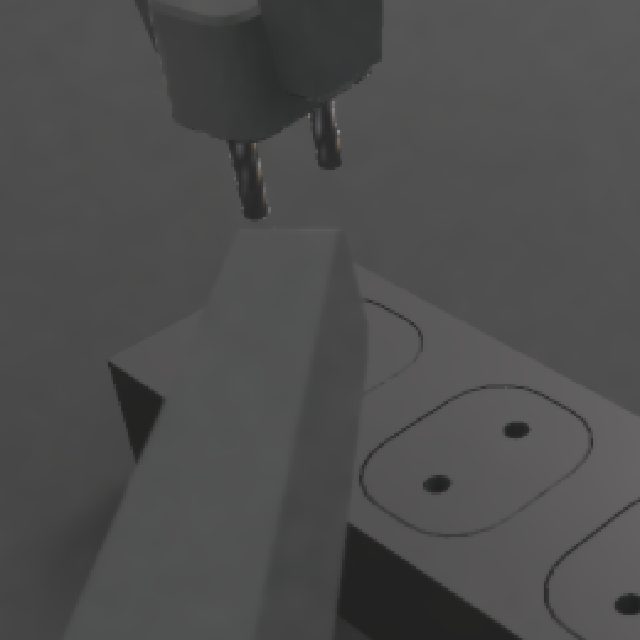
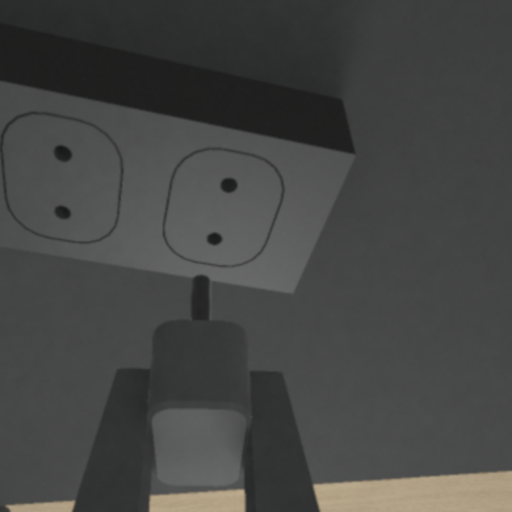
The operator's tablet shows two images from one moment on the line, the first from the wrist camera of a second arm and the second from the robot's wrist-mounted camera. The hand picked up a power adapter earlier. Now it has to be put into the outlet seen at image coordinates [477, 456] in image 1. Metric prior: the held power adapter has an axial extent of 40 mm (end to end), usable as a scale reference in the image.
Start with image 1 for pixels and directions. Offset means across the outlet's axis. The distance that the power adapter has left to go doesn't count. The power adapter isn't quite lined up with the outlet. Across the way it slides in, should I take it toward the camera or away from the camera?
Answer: toward
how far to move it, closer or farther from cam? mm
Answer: closer, 31.0 mm
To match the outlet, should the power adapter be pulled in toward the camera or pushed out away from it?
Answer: Pulled in
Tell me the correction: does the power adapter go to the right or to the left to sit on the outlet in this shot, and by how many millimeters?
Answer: To the right, 24.2 millimeters
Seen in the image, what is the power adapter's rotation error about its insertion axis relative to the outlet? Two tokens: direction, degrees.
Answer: anticlockwise 10
